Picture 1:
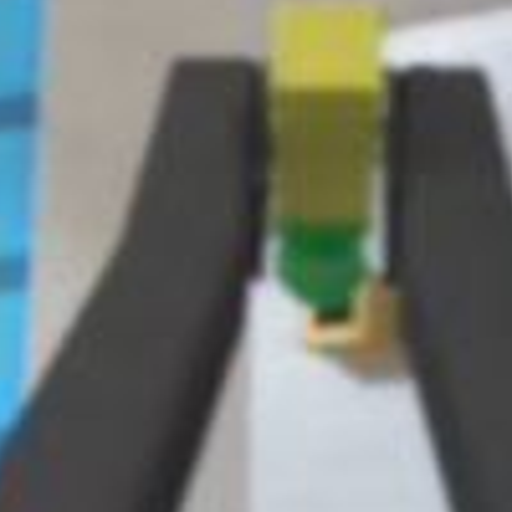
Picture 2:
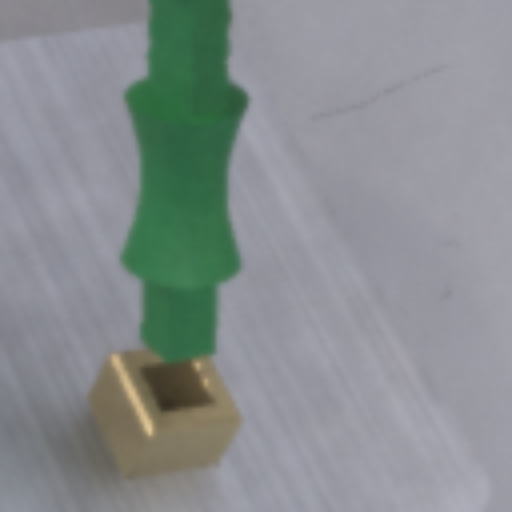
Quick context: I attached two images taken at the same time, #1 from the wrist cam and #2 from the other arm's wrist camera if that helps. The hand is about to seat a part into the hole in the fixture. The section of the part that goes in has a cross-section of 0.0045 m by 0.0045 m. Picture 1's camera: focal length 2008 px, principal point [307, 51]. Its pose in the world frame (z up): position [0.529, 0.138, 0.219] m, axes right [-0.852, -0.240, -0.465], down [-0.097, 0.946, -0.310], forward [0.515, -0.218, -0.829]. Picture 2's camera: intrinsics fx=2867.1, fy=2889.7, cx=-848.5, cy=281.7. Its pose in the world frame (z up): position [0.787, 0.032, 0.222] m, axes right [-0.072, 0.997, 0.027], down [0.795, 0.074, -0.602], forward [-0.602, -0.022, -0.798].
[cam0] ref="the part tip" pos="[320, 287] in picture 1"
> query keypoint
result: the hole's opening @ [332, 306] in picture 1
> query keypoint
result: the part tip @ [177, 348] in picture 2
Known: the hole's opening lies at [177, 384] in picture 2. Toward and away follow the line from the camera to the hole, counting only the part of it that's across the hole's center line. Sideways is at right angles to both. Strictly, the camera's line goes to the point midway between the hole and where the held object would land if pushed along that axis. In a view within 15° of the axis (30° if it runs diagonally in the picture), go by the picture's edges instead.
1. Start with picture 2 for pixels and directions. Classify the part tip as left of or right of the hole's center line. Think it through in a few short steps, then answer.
Tip at [177, 348], hole at [177, 384]
Gap along the axis ≈ 4.4 mm
Pushed straight in, it lands at [161, 378]
Its miss has a component of 16.4 px left
Scale that way ≈ 12.28 px/mm
Offset = 16.4 / 12.28 = 1.3 mm
So: left
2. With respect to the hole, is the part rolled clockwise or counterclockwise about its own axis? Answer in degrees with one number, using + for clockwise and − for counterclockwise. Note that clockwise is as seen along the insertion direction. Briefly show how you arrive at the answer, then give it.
Across its tip, its midline runs from [152, 353] to [202, 343]
Matched to the hole, that would run from [153, 353] to [202, 343]
So it's rolled about 1° clockwise
So: +1
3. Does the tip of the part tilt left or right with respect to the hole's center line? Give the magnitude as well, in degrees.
22 degrees right
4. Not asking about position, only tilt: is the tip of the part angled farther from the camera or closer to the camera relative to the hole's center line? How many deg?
18 degrees closer
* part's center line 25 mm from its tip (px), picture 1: [322, 212]
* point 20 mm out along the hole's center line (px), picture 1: [244, 266]
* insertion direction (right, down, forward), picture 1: [0.47, 0.31, 0.83]
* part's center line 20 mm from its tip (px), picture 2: [185, 131]
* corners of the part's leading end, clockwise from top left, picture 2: [140, 341], [190, 331], [215, 355], [165, 365]
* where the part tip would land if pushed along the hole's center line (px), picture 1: [338, 295]
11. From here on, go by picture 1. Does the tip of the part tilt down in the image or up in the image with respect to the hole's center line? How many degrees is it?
16 degrees down
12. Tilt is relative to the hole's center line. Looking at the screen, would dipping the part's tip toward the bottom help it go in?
No
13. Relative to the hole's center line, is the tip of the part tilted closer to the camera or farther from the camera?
farther
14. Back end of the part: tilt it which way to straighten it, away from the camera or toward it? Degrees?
Away from the camera, 24°
